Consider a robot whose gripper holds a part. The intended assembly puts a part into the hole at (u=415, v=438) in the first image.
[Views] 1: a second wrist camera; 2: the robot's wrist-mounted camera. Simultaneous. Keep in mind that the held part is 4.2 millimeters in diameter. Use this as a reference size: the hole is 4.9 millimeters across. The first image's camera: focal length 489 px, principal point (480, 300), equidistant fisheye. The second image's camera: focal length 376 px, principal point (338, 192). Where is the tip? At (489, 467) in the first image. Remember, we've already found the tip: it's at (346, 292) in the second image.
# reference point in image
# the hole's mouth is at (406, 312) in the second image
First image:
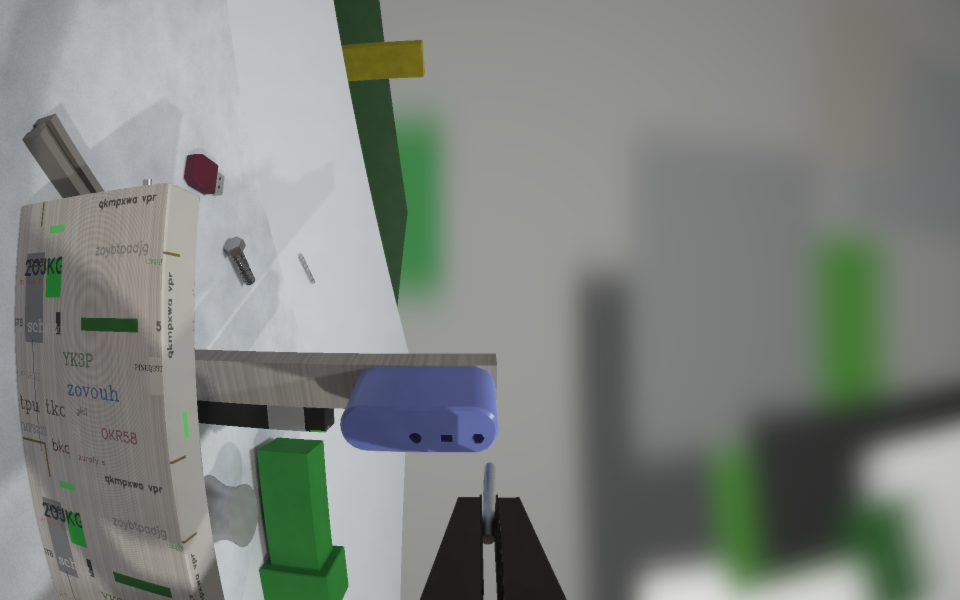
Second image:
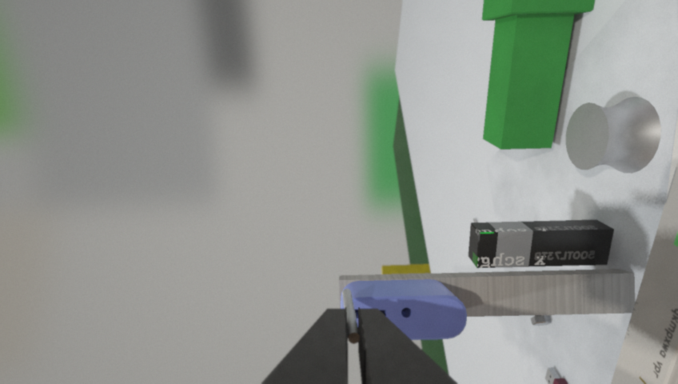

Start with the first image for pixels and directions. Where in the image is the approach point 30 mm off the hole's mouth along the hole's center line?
(405, 489)
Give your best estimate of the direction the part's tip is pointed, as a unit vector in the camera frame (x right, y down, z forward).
[0.03, -0.22, 0.98]
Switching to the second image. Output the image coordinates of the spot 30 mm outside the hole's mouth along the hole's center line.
(419, 337)
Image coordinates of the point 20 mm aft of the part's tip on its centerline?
(349, 310)
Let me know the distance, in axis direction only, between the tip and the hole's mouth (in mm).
4
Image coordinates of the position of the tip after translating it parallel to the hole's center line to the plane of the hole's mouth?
(346, 290)
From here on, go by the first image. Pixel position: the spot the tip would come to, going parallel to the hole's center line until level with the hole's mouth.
(489, 461)
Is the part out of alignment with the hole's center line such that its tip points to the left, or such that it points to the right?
Right
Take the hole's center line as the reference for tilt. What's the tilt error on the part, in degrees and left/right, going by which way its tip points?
3° right
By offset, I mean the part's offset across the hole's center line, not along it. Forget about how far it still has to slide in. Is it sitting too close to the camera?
No
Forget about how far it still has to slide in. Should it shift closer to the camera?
Yes
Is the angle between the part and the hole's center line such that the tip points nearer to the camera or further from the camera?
Further
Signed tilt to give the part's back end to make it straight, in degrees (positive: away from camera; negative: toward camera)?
+6°
